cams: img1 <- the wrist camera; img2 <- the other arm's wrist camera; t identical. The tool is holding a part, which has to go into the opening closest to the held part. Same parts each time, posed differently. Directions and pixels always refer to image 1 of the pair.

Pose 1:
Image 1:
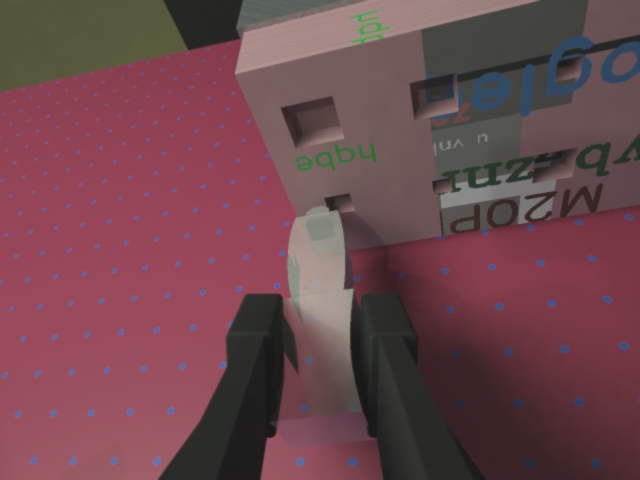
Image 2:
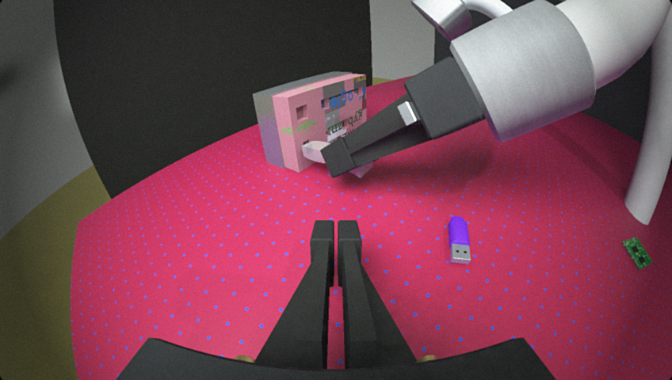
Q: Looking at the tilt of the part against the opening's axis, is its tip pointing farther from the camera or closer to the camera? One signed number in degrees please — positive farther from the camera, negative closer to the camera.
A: 2
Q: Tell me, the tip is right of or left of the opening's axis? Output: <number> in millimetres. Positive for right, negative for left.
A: -6
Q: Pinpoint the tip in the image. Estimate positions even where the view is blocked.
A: [320, 210]
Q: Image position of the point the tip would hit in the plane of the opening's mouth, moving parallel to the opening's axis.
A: [320, 207]
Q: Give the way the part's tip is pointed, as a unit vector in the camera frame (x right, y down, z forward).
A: [-0.02, -0.74, 0.68]
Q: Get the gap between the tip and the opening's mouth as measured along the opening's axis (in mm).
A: 1

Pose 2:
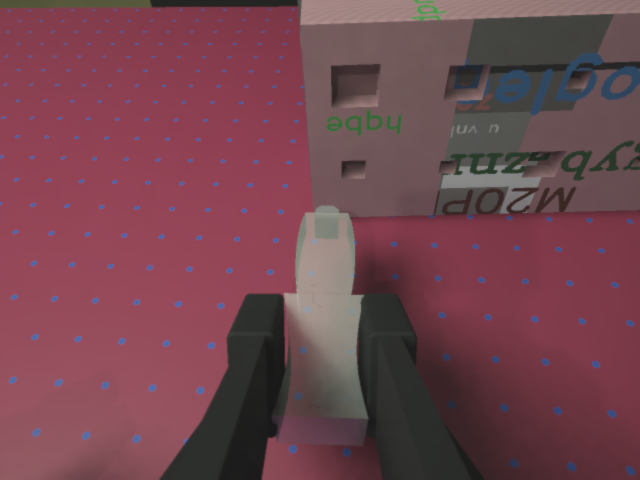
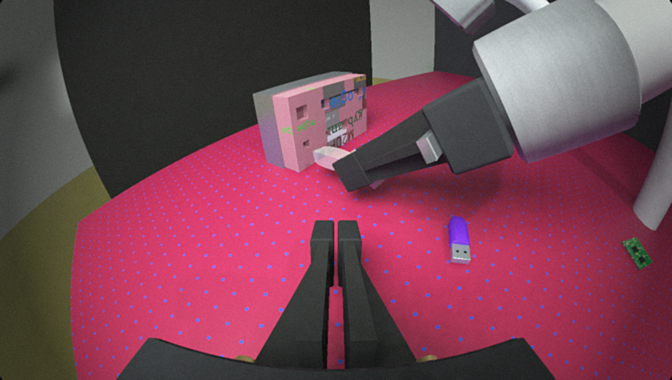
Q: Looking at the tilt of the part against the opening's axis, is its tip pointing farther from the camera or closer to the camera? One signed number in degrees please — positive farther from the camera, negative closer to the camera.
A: 1
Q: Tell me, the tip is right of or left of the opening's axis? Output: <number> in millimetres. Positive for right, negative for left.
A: -9
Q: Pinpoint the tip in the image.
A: [327, 209]
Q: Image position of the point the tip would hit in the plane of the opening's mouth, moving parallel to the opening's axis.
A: [326, 170]
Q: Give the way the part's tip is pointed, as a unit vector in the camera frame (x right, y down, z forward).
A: [0.03, -0.74, 0.67]
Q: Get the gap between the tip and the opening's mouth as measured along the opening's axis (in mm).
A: 18

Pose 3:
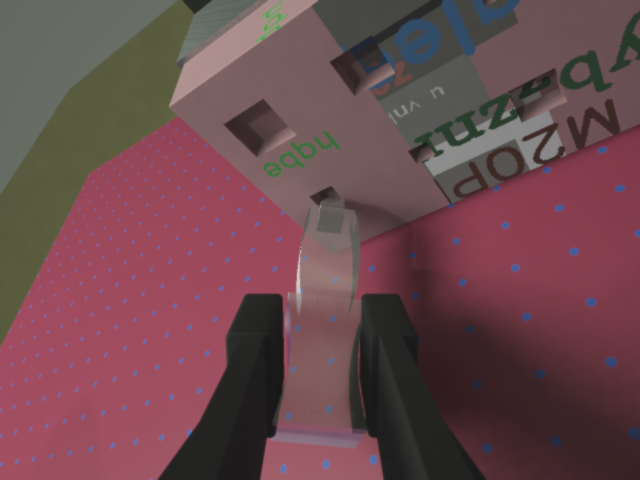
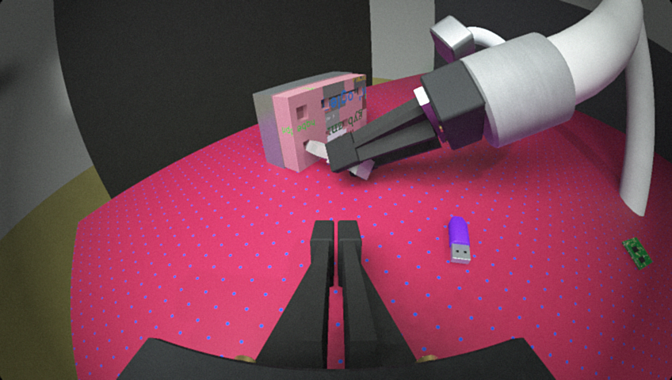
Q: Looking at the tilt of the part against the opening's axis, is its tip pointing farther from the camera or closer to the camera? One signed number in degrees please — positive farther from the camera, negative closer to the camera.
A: -3
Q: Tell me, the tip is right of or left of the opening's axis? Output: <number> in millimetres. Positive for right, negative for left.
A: 1
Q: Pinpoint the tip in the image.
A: [331, 202]
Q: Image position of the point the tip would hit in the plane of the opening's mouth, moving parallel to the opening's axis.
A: [331, 200]
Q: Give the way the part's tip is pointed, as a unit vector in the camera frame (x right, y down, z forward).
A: [0.06, -0.80, 0.60]
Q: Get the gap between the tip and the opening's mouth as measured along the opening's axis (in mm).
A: 1

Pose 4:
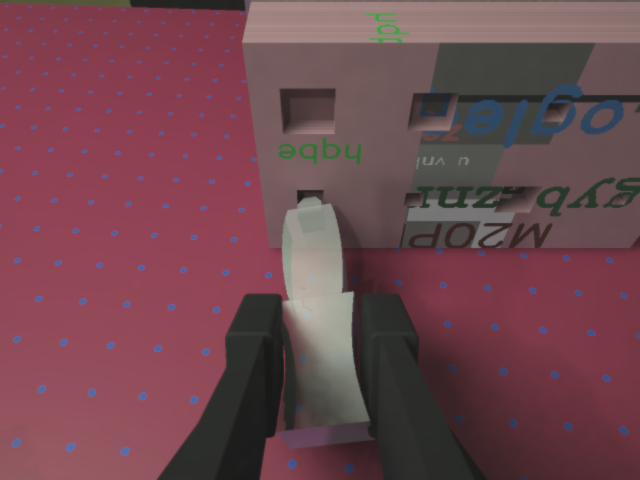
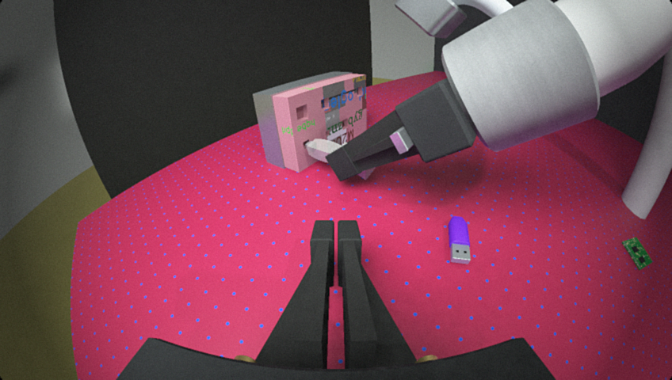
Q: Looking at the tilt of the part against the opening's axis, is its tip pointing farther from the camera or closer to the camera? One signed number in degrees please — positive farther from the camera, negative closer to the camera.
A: -4
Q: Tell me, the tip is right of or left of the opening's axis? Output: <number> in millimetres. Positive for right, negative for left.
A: 0
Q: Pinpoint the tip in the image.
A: [310, 201]
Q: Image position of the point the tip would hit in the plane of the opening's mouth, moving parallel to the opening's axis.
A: [310, 200]
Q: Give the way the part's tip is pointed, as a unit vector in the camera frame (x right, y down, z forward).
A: [-0.07, -0.80, 0.59]
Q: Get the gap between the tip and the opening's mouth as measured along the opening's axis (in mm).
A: 0

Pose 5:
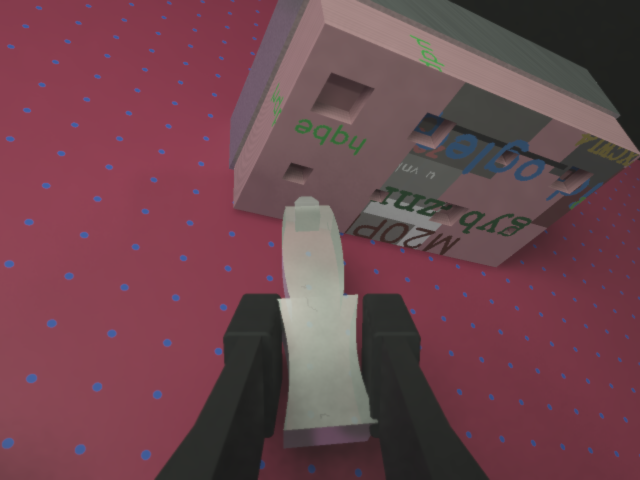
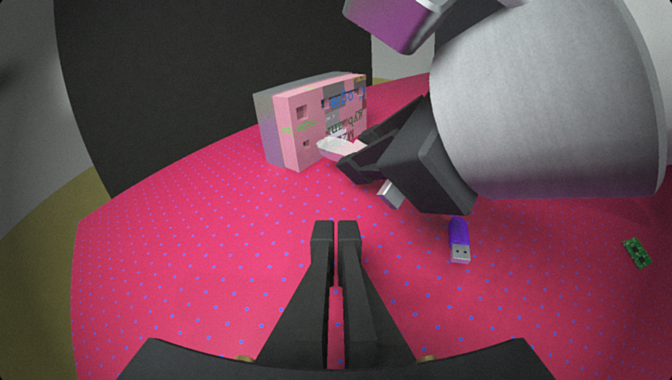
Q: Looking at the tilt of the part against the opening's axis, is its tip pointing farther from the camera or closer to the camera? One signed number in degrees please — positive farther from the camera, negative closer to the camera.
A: -1
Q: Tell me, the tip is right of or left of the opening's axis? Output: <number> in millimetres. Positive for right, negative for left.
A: 2
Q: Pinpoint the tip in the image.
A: [305, 200]
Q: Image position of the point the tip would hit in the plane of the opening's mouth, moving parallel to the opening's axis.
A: [301, 164]
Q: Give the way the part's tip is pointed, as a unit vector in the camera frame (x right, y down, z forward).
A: [-0.10, -0.81, 0.58]
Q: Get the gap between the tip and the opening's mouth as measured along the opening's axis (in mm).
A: 15
